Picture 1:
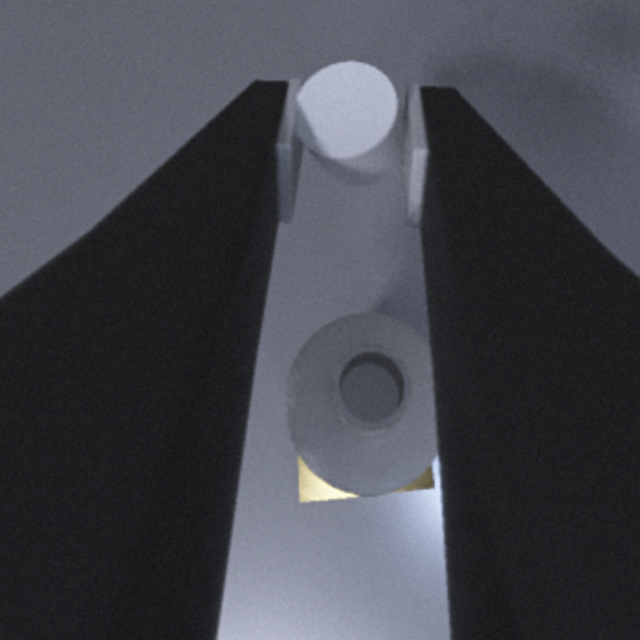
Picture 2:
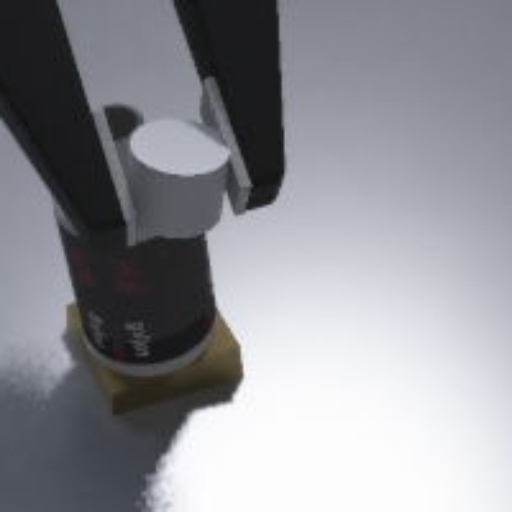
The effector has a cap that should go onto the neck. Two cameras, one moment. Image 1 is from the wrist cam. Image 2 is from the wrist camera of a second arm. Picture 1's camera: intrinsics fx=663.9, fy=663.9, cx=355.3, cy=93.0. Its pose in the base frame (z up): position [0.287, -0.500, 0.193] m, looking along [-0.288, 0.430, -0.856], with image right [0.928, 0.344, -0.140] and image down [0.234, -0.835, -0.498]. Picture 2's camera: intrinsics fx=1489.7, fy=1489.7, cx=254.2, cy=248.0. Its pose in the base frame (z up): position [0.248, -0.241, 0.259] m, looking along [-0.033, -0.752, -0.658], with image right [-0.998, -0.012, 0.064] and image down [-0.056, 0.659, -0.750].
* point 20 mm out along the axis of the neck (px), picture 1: (377, 367)
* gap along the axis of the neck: 10.3 mm
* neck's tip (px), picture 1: (371, 386)
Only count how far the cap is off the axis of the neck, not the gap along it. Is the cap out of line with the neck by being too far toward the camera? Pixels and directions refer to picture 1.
No
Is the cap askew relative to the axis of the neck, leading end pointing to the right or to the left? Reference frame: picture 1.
right
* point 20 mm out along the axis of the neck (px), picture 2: (96, 47)
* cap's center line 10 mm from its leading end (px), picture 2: (177, 165)
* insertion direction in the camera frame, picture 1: [-0.02, 0.51, 0.86]
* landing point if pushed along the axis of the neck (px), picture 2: (179, 248)
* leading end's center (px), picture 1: (361, 140)
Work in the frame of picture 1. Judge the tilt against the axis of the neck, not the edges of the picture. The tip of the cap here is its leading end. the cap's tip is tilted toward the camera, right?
no
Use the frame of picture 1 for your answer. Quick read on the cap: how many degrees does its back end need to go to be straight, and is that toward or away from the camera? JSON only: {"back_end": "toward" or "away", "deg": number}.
{"back_end": "away", "deg": 5}
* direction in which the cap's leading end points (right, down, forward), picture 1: [0.22, 0.45, 0.87]
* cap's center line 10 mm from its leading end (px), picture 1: (349, 118)
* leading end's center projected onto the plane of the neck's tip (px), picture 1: (360, 163)
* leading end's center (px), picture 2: (172, 209)
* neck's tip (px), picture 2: (111, 123)
